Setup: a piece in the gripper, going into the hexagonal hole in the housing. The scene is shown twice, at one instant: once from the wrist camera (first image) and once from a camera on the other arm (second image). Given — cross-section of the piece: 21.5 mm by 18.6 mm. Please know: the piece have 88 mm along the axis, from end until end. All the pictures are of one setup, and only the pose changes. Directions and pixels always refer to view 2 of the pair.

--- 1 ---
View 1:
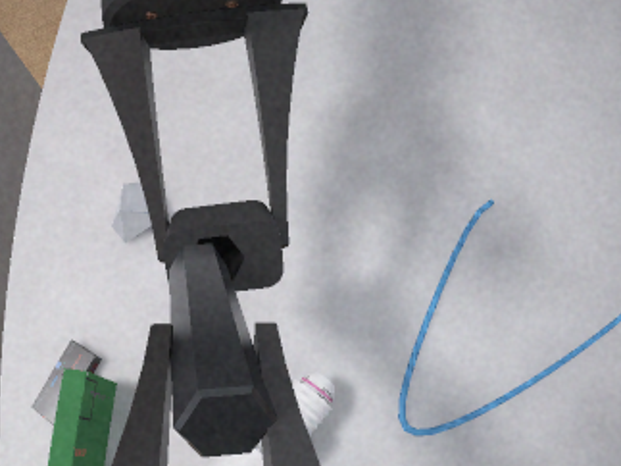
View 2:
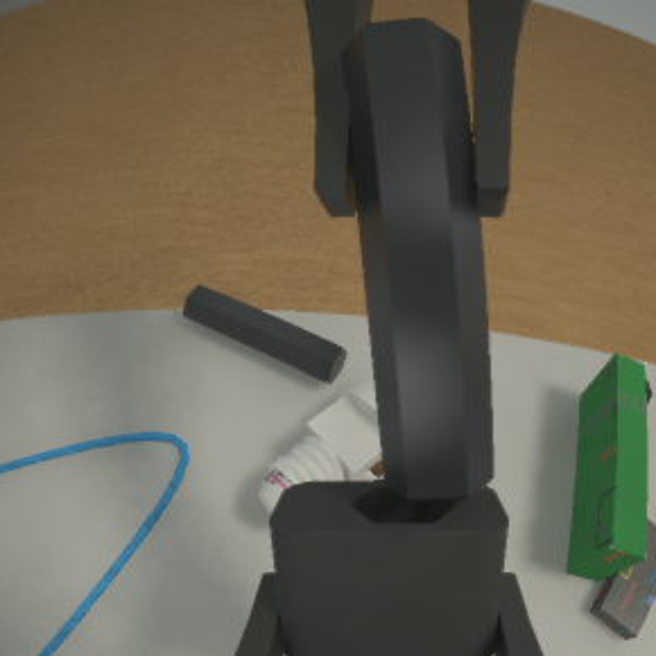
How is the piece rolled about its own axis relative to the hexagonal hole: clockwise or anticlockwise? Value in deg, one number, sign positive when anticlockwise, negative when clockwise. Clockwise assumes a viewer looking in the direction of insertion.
-6

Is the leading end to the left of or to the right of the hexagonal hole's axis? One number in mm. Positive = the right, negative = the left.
7.0

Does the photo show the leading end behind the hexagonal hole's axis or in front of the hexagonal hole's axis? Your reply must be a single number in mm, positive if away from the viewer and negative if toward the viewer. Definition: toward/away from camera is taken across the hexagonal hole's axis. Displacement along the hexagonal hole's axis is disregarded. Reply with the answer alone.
0.8

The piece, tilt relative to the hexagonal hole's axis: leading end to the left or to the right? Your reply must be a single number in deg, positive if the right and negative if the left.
5

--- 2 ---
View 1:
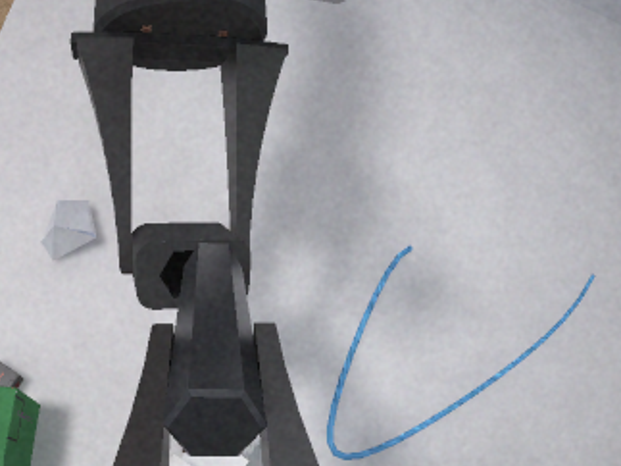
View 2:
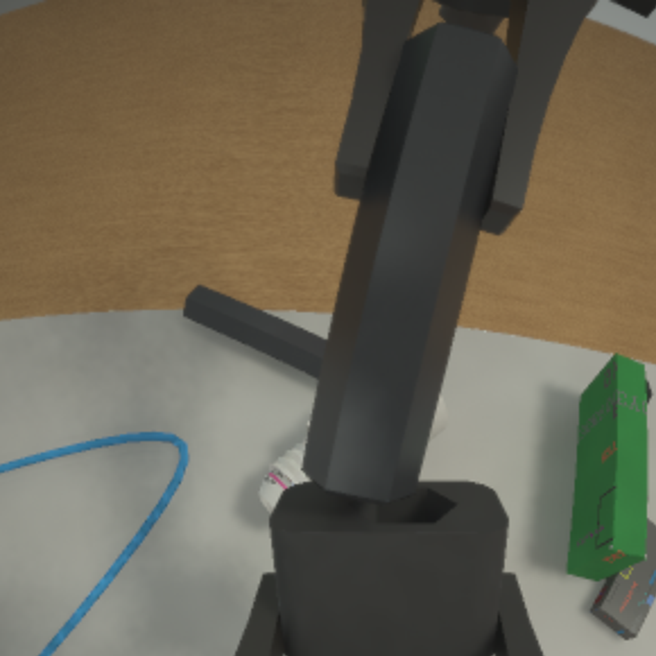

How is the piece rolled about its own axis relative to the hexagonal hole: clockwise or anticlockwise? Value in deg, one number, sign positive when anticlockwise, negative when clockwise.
1

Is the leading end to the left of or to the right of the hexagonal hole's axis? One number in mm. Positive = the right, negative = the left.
-8.7

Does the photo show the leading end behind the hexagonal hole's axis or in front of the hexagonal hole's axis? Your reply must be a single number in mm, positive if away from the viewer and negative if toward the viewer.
-4.6

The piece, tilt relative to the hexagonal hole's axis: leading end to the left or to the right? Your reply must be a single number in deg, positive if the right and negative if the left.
-13

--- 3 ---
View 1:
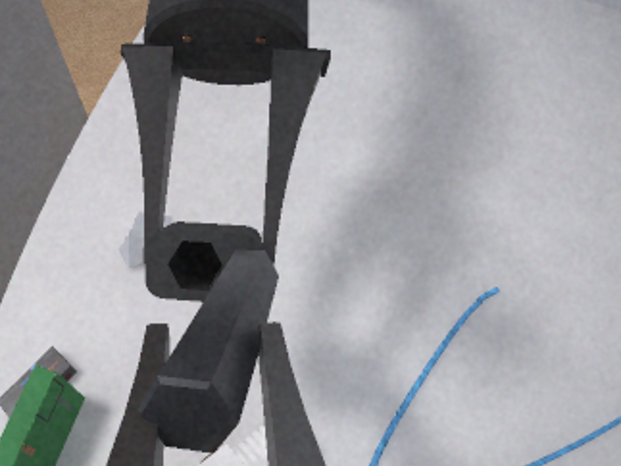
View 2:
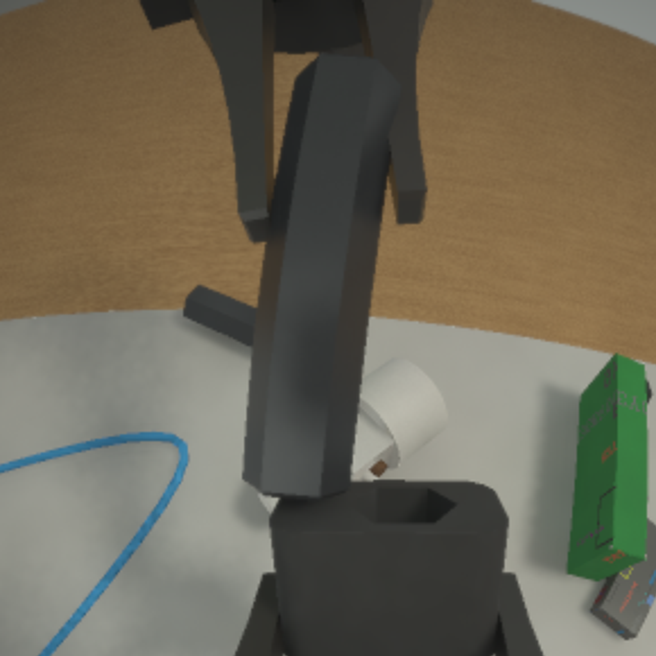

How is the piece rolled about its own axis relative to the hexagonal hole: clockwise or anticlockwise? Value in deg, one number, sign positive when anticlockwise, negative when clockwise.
3

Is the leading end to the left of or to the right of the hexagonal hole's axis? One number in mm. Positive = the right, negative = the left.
-21.2

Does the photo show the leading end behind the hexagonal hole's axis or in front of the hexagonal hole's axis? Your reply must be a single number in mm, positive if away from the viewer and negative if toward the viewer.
2.3

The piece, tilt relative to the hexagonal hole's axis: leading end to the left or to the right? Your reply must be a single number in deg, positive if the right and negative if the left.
-8

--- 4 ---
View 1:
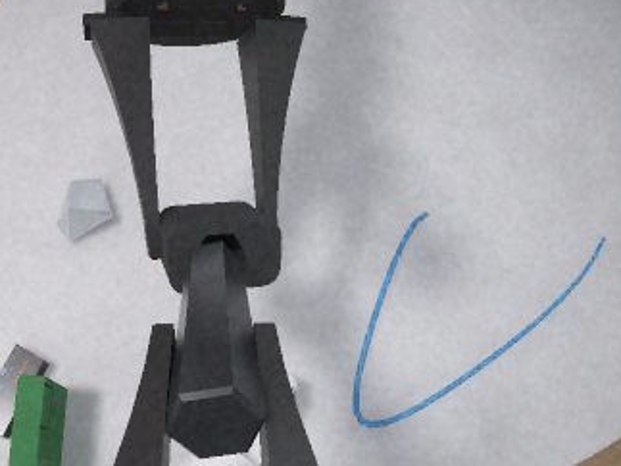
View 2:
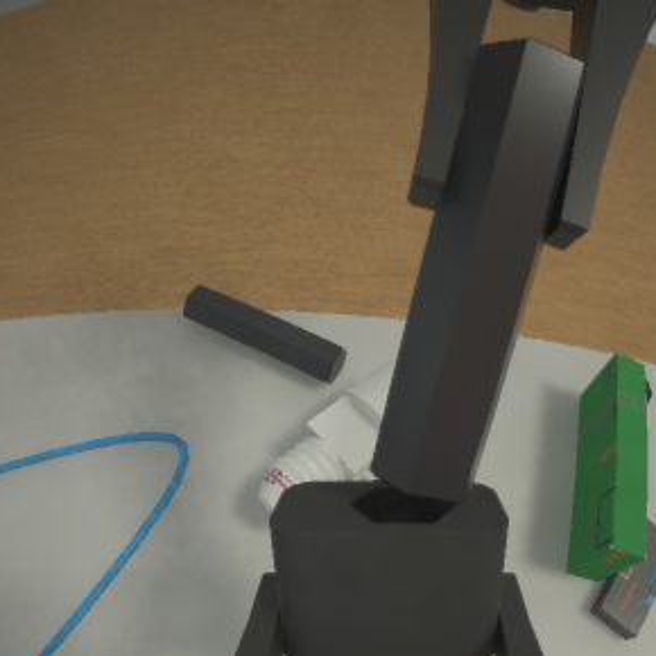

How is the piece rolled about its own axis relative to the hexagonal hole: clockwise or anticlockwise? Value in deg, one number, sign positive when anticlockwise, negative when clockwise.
11

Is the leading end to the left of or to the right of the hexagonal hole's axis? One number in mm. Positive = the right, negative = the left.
3.5

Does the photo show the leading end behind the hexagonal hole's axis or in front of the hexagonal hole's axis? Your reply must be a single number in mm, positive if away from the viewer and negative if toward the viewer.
1.6

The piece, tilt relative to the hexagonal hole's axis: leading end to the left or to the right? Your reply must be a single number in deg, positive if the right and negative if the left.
-13

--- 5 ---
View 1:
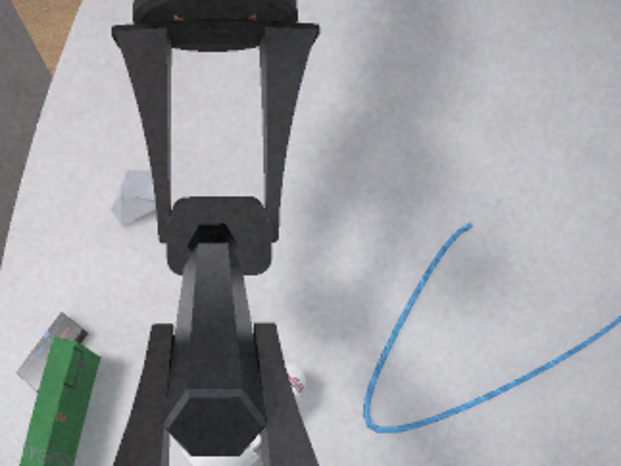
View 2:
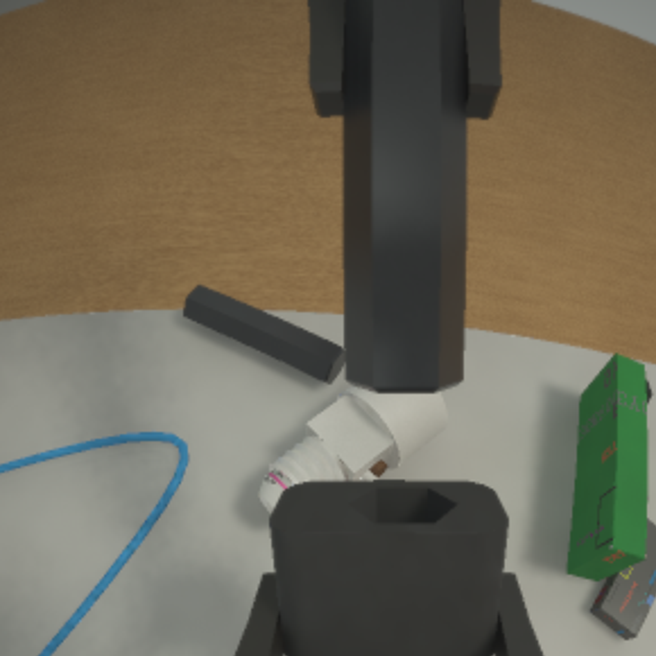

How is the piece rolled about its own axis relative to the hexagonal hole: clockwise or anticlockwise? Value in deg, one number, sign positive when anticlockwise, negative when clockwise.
0

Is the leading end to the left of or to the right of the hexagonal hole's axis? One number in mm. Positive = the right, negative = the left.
0.0

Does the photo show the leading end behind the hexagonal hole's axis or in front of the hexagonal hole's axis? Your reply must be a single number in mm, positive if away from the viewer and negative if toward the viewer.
0.0

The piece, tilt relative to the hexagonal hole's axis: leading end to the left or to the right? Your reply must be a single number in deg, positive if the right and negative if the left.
0

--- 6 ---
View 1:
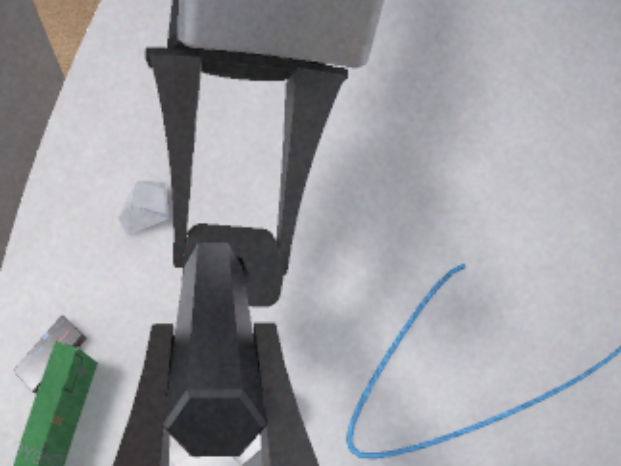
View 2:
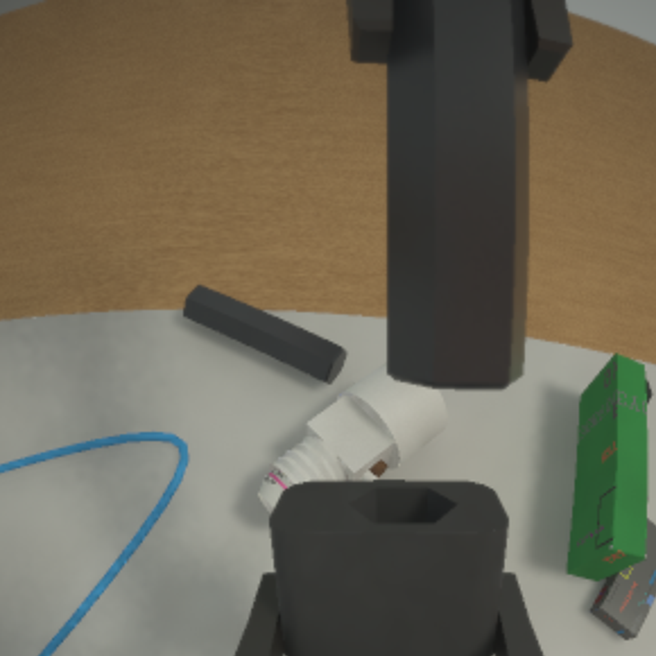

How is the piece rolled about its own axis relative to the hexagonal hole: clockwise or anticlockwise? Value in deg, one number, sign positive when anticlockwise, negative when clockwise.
6

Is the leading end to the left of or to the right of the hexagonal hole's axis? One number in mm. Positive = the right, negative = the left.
8.7

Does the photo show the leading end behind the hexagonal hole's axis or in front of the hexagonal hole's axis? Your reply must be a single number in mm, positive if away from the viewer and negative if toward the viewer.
-14.7

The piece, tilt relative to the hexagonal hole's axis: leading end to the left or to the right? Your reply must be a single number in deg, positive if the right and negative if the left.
0
